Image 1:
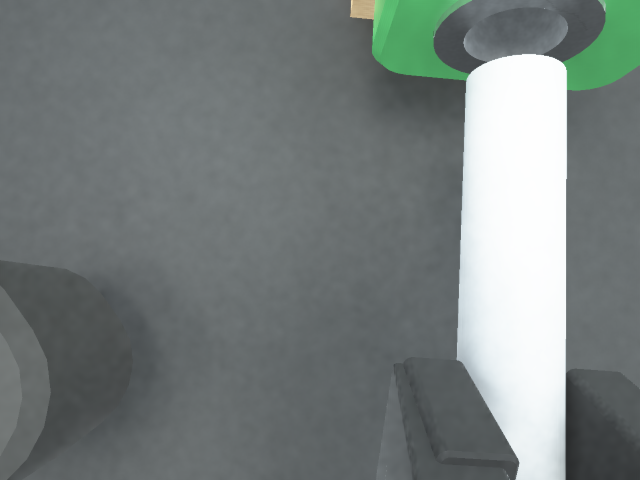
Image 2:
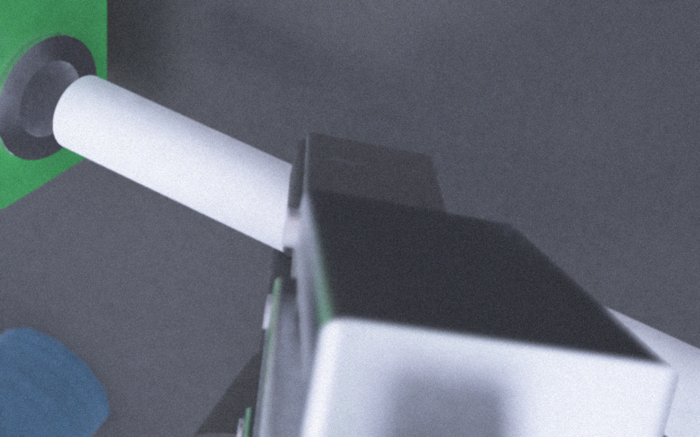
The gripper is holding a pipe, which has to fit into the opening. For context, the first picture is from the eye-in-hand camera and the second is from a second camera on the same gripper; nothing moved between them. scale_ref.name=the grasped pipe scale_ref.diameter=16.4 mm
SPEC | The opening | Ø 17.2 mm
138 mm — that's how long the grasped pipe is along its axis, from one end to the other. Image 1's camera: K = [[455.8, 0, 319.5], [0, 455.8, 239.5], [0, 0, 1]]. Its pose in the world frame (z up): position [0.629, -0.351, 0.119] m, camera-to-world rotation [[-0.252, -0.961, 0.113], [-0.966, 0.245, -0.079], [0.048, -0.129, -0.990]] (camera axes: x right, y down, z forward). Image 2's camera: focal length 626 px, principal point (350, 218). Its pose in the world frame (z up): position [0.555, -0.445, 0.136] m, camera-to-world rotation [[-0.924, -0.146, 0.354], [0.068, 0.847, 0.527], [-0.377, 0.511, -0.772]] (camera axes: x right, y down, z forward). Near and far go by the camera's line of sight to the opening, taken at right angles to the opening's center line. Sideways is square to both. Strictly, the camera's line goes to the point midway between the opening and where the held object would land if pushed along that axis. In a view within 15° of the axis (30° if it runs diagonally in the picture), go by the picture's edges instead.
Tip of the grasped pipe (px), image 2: (81, 112)
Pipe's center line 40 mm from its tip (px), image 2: (247, 189)
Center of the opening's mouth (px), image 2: (51, 99)
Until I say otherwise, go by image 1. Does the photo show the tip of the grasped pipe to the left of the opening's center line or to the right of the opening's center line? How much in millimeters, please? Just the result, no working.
Right, 0.2 mm
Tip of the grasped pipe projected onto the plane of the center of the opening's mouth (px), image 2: (51, 98)
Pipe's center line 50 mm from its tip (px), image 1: (508, 367)
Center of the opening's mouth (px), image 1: (513, 38)
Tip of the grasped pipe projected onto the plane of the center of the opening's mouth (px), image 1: (515, 38)
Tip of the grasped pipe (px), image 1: (514, 79)
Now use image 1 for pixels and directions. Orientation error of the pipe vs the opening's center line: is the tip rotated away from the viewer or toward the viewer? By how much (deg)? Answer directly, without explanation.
0°
